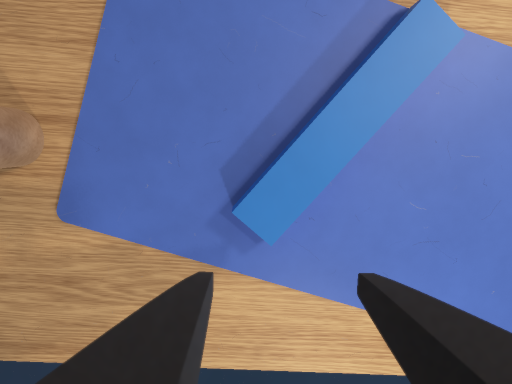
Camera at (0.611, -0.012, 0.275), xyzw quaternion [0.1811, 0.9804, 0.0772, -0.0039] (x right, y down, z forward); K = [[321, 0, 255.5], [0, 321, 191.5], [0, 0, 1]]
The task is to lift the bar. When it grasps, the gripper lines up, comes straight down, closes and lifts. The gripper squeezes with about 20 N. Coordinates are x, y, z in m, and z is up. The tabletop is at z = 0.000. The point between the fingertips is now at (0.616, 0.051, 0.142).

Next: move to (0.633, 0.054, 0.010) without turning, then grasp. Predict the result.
A finger hits the bar on the way in.
